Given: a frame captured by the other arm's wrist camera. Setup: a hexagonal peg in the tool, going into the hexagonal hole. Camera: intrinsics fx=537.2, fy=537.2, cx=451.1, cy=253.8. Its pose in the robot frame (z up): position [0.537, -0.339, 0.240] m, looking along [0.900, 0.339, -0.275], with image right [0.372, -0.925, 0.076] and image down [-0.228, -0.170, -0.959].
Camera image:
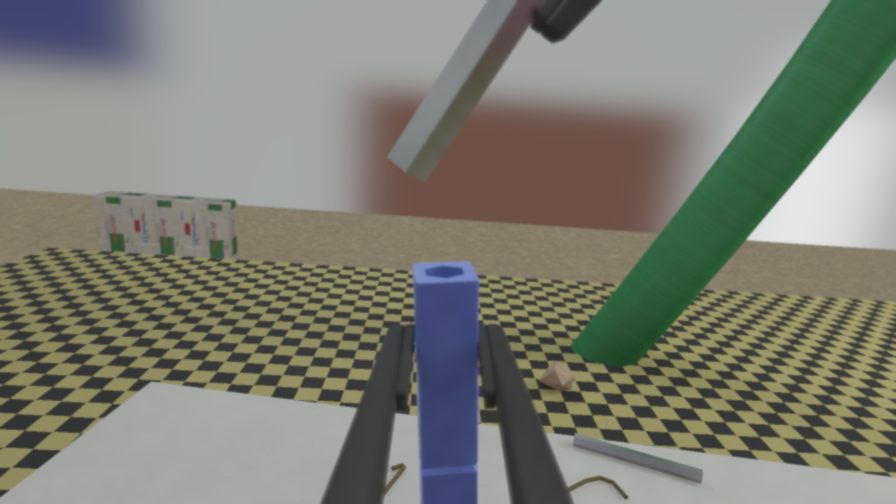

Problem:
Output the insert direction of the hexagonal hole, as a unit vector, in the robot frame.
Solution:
[0.02, -0.08, -1.00]
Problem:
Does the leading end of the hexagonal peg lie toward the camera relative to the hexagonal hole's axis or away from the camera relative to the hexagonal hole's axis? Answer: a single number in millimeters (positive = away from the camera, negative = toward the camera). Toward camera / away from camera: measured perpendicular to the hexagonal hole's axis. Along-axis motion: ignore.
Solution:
-10.1
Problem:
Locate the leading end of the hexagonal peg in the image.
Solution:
[407, 167]
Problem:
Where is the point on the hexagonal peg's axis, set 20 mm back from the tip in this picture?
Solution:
[469, 71]
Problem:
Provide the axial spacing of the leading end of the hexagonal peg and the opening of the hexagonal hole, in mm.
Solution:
23.3 mm
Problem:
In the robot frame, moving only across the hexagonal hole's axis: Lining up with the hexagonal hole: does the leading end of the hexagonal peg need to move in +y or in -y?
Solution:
-y
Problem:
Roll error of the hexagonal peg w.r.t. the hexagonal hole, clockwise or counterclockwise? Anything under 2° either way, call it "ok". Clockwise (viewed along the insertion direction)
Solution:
clockwise
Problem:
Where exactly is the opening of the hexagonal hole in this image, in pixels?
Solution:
[444, 271]
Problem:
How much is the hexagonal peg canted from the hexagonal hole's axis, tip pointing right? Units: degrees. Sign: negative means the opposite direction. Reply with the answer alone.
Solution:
-34
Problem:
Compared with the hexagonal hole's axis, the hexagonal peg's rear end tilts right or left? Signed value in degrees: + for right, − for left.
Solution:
34
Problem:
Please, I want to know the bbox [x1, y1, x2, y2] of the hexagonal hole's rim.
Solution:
[424, 265, 464, 278]
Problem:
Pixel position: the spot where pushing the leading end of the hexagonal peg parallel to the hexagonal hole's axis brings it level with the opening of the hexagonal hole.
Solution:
[411, 287]
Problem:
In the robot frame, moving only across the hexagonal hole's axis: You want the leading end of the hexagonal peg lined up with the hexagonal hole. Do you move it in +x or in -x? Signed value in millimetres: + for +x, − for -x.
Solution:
12.0
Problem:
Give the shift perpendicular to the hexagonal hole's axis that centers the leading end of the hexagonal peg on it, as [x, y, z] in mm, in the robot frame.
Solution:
[12.0, -1.9, 0.4]
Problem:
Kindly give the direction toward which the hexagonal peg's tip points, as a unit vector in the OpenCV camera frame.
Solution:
[-0.56, 0.78, 0.27]
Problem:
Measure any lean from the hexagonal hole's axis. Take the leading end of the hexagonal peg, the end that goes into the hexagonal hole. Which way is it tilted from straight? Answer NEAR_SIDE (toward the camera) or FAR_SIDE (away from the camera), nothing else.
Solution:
FAR_SIDE
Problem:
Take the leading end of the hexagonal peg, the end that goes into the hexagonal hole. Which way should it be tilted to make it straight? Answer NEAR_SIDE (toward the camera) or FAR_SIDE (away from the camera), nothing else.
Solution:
NEAR_SIDE
